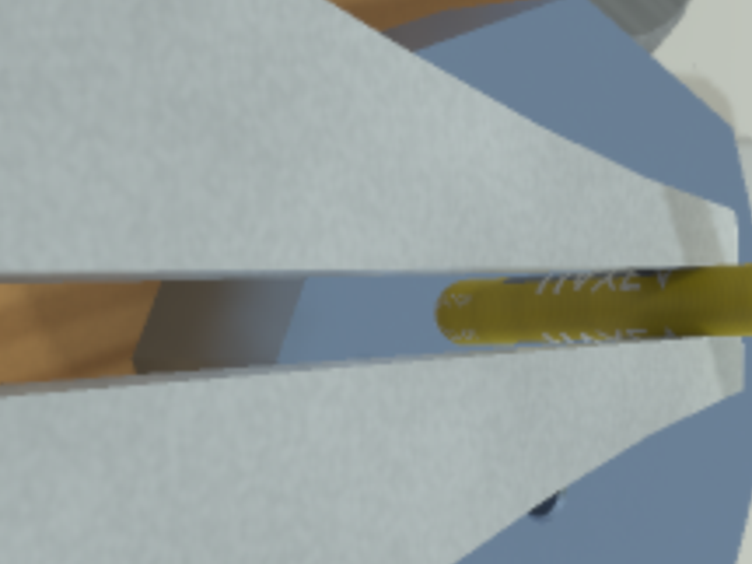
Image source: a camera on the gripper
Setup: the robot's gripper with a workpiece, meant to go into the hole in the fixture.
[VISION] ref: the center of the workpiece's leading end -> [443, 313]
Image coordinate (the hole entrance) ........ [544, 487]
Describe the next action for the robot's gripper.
Tilt the workpiece's back end 5° nearer to the camera, pivoting on its leading end. Move the workpiece 16.2 mm toward the bottom of the picture and 27.2 mm further from the camera. Then push it straight in.
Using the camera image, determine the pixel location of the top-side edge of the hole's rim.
[545, 458]
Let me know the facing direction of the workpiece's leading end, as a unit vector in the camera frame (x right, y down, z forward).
[-0.89, 0.05, 0.46]
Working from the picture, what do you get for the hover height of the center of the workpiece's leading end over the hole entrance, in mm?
11.8
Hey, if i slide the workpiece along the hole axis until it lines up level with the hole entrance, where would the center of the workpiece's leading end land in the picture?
[349, 314]
